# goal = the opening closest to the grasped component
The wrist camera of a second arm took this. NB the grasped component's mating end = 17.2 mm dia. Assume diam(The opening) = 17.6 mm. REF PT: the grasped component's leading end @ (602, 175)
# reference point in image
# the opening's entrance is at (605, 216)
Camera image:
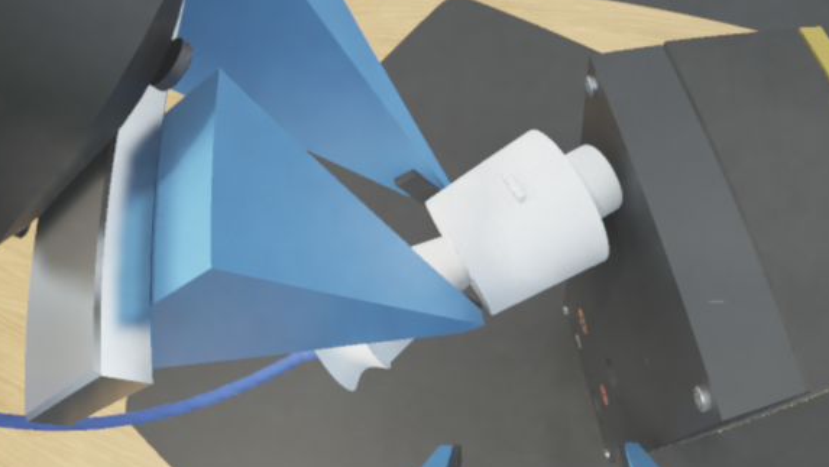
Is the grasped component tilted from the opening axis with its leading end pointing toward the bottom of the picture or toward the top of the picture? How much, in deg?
Up, 17 degrees
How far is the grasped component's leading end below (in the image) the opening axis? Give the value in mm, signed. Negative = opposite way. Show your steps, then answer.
Leading end at (602, 175), opening at (605, 216)
Gap along the axis ≈ 3.0 mm
Pushed straight in, it lands at (614, 173)
Its miss has a component of 39.7 px toward the top of the picture
Scale that way ≈ 3.86 px/mm
Offset = 39.7 / 3.86 = 10.3 mm
Answer: -10.3
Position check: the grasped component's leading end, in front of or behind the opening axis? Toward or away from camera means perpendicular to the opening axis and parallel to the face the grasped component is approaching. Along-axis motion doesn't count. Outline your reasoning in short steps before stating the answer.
Leading end at (602, 175), opening at (605, 216)
Gap along the axis ≈ 3.0 mm
Pushed straight in, it lands at (614, 173)
Its miss has a component of 17.7 px toward the viewer
Scale that way ≈ 0.89 px/mm
Offset = 17.7 / 0.89 = 19.9 mm
Answer: In front
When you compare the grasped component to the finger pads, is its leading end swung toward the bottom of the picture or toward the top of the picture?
Up
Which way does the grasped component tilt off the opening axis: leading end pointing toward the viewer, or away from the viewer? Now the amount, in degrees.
Away, 6 degrees
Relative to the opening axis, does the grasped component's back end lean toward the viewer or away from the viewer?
Toward
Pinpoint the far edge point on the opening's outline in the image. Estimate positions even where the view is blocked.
(599, 216)
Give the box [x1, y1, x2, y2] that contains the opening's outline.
[596, 185, 615, 247]
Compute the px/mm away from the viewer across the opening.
0.8
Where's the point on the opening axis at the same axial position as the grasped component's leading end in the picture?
(595, 218)
